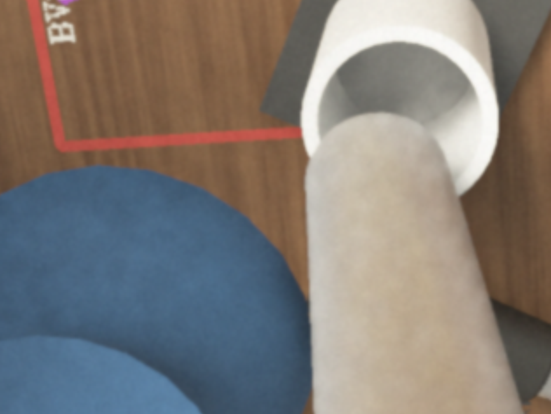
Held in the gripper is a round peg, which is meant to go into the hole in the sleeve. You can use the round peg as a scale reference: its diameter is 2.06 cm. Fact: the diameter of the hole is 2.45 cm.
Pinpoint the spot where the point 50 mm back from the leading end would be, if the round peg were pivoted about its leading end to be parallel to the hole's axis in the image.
(360, 340)
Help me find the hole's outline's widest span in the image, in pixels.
167 px
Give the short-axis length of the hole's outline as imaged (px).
160 px
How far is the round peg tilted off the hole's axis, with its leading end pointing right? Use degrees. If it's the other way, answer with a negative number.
-6
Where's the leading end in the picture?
(378, 182)
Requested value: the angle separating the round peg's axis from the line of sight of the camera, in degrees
22°
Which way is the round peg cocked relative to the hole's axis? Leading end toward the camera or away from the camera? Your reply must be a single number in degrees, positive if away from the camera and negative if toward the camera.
-1
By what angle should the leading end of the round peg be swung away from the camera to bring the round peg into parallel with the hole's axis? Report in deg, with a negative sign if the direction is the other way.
1
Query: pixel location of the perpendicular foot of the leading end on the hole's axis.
(398, 143)
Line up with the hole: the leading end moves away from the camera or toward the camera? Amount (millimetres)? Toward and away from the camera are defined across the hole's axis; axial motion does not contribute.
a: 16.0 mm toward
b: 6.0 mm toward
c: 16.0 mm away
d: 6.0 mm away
b
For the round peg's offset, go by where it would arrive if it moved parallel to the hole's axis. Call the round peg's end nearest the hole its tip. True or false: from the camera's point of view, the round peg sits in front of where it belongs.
False
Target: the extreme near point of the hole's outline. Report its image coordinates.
(408, 40)
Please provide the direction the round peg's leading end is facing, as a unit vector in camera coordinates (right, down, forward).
[-0.09, -0.47, 0.88]
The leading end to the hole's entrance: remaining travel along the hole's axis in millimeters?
9.3 mm
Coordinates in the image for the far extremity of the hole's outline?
(391, 201)
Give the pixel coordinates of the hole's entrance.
(399, 123)
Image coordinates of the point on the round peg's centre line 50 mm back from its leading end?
(405, 348)
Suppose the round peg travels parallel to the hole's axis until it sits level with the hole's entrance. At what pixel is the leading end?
(380, 160)
